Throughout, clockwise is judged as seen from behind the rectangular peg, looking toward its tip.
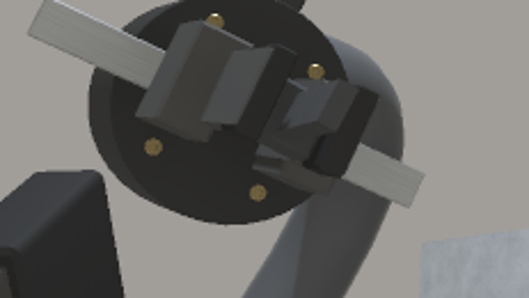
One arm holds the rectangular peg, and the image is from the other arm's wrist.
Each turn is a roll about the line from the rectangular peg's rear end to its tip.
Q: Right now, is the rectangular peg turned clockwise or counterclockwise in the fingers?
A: Counterclockwise
